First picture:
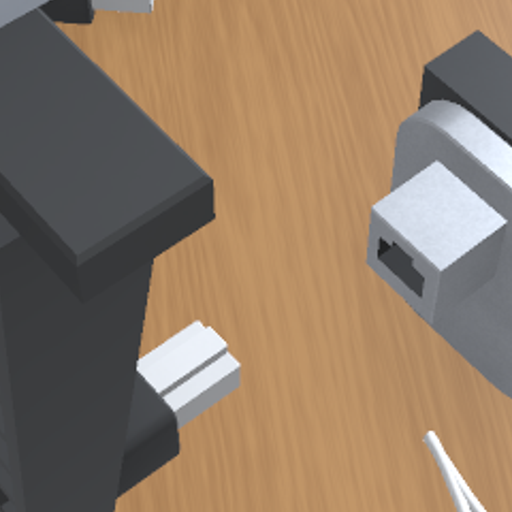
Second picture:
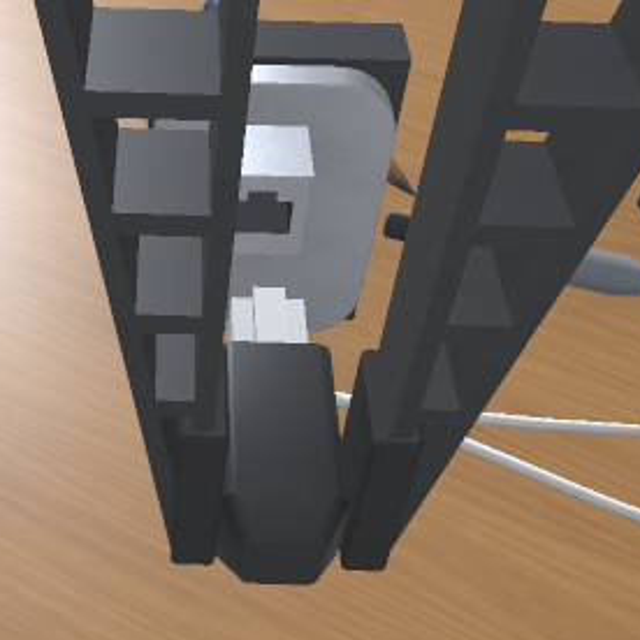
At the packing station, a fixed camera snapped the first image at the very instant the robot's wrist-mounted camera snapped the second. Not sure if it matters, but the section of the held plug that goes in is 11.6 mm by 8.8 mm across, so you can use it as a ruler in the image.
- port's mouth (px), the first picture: (400, 267)
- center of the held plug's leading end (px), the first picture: (219, 352)
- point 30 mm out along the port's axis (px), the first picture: (277, 357)
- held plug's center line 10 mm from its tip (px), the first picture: (173, 384)
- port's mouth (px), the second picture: (259, 217)
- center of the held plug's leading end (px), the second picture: (265, 313)
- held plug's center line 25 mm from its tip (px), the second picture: (272, 422)
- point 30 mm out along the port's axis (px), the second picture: (268, 320)
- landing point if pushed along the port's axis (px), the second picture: (253, 167)
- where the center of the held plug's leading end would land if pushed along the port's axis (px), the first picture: (396, 225)

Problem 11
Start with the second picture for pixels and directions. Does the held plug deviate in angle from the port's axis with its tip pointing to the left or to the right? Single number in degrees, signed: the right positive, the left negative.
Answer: +1

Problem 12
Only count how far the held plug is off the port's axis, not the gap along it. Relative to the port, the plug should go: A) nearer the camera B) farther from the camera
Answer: B

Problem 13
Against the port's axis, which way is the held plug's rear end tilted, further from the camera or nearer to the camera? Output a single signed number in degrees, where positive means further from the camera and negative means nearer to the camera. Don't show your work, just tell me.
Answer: -1

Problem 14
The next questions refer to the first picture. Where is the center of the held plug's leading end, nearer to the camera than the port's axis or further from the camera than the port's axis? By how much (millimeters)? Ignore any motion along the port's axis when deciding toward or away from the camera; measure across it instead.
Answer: 8.9 mm nearer

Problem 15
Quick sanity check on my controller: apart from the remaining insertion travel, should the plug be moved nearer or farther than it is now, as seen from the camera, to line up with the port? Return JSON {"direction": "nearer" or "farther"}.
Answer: {"direction": "farther"}
